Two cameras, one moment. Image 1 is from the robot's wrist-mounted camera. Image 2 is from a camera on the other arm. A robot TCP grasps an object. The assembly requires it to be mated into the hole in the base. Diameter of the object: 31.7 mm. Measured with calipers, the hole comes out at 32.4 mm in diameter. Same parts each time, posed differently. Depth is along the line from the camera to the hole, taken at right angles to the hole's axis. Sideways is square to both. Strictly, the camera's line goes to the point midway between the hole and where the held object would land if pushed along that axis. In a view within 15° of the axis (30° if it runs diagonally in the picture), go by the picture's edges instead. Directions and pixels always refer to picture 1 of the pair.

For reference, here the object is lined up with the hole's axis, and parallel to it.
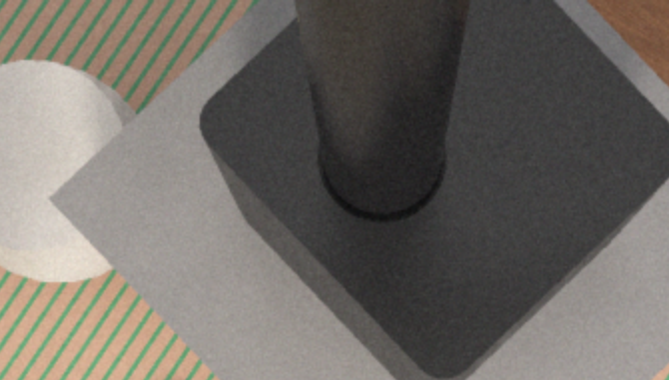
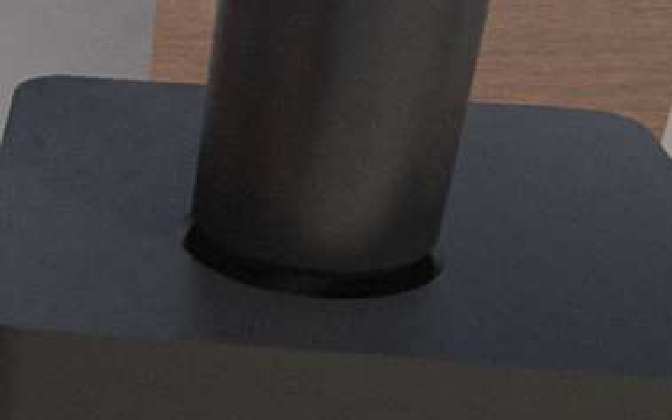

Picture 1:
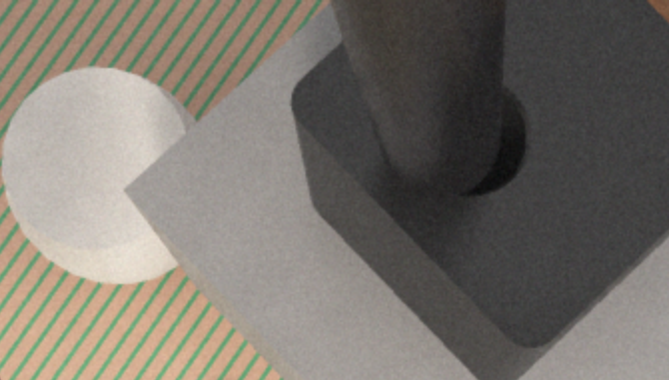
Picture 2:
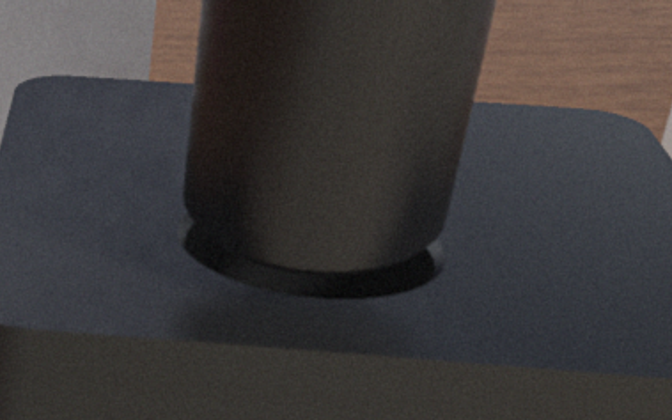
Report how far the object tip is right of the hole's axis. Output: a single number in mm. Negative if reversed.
-7
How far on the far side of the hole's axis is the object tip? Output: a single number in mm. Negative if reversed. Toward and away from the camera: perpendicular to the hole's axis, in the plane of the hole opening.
-7
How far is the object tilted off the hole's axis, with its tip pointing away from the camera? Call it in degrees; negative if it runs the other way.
6.0
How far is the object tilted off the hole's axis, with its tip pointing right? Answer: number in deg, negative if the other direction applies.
6.1
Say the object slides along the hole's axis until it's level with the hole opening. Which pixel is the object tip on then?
(438, 154)

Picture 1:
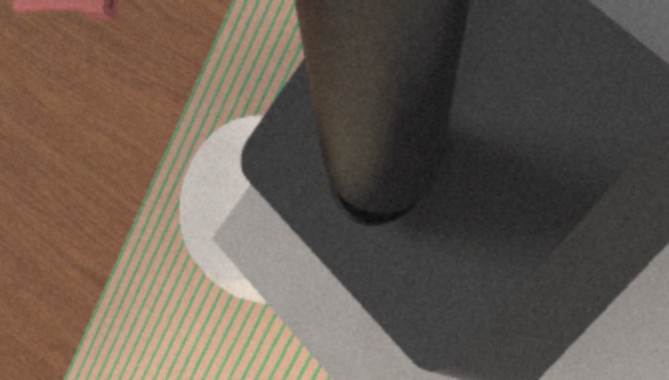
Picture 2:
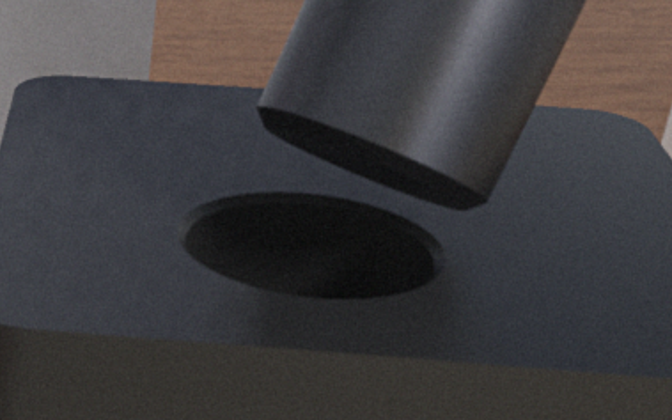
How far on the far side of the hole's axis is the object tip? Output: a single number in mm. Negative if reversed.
-6
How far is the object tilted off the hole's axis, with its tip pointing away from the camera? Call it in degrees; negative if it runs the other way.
22.8
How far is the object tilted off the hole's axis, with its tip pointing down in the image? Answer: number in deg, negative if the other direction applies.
17.9
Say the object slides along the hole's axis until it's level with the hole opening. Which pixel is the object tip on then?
(398, 167)
